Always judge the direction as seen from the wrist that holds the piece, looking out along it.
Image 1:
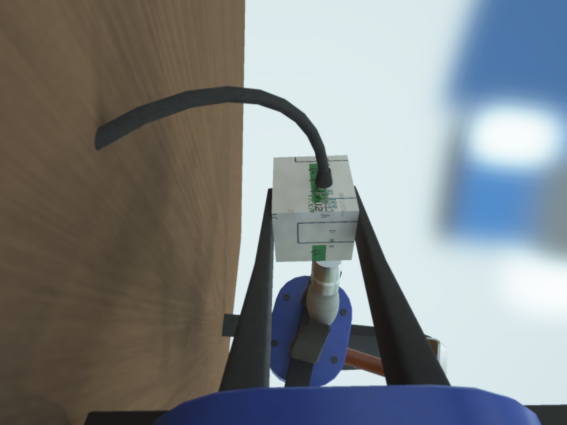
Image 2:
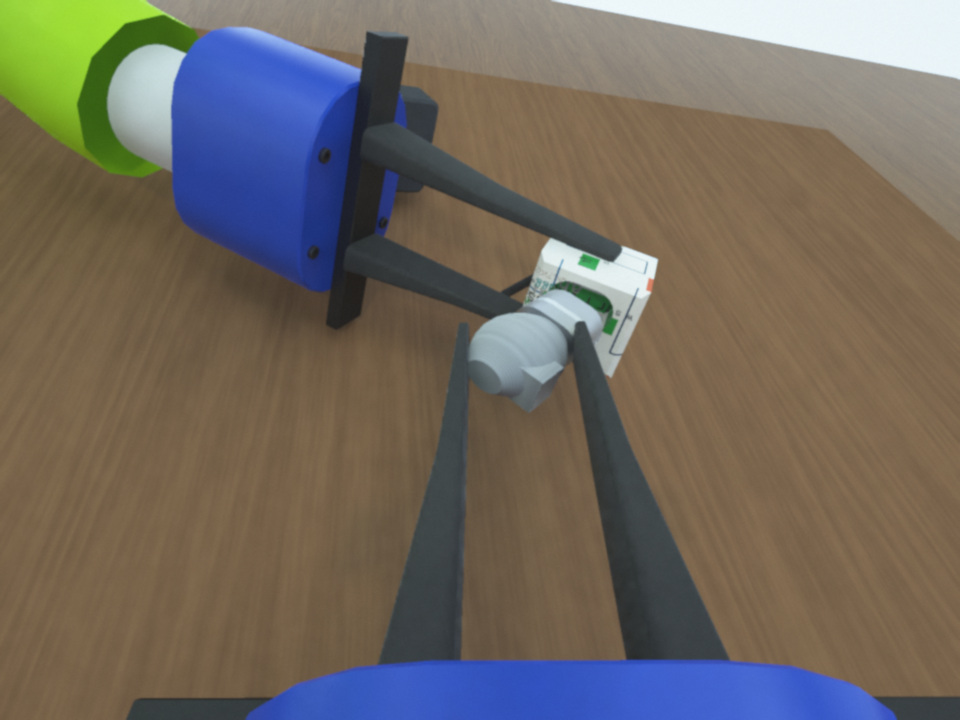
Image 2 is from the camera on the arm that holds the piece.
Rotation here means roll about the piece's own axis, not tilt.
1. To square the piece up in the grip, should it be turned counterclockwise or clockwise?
Counterclockwise
